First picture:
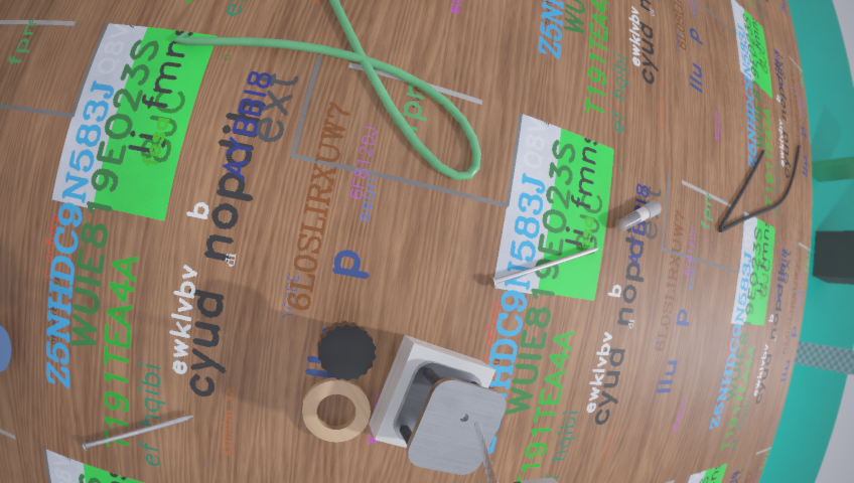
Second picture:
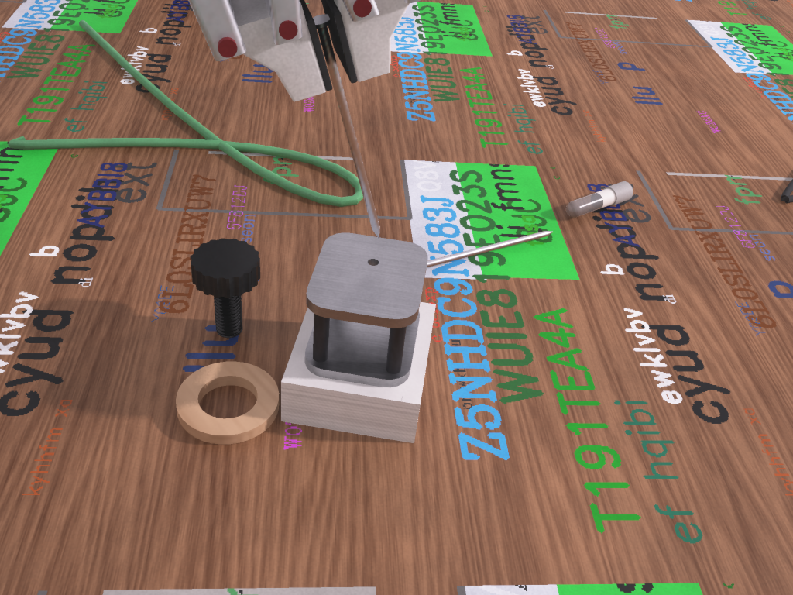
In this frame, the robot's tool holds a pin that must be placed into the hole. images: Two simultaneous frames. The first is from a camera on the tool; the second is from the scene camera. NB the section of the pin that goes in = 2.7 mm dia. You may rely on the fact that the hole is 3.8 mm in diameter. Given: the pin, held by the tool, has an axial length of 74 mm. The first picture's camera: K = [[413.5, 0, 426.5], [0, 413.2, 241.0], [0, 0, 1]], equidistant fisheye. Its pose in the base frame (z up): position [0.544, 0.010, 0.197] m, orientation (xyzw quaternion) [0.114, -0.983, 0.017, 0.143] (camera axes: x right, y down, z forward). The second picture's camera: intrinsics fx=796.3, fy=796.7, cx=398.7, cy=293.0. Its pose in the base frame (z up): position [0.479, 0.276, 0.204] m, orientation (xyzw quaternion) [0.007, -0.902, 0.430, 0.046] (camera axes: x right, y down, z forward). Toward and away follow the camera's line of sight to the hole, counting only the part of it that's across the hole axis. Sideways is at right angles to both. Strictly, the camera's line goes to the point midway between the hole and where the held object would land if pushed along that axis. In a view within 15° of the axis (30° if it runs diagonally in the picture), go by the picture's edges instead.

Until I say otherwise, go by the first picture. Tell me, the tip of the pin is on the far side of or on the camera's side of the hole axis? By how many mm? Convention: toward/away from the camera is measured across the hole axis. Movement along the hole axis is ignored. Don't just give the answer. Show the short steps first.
The first picture: tip at (476, 420), hole at (464, 417)
The second picture: tip at (378, 237), hole at (373, 262)
Let g be the gap along the axis, d the offset away from the first picture's camera, and s the offset to the right in the first picture
s ≈ 2.5 mm
In the first picture it looks 4.2 mm out along the axis: 0.54 g + 0.84 d - 0.01 s = 4.2
In the second picture it looks 8.0 mm out along the axis: 0.8 g - 0.33 d + 0.5 s = 8.0
Solving: g = 8.3 mm, d = -0.3 mm
Answer: 0.3 mm to the camera's side
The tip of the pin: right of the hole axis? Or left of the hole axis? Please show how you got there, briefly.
Tip at (476, 420), hole at (464, 417)
Gap along the axis ≈ 8.3 mm
Pushed straight in, it lands at (468, 413)
Its miss has a component of 5.9 px right
Scale that way ≈ 2.39 px/mm
Offset = 5.9 / 2.39 = 2.5 mm
Answer: right
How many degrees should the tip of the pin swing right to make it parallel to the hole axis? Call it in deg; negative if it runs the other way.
-13
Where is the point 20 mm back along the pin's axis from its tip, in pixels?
(482, 443)
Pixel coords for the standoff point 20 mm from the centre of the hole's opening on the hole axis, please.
(484, 437)
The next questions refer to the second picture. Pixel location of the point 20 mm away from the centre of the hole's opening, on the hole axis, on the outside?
(377, 210)
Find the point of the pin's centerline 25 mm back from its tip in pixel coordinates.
(361, 174)
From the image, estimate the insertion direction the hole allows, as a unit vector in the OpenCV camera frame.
[-0.09, 0.77, 0.63]
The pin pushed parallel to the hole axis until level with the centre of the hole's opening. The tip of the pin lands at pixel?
(376, 258)
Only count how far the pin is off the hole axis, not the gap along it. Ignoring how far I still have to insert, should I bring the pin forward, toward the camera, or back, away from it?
I should bring it forward.
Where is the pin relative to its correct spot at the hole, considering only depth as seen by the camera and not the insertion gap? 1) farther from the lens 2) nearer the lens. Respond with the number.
1
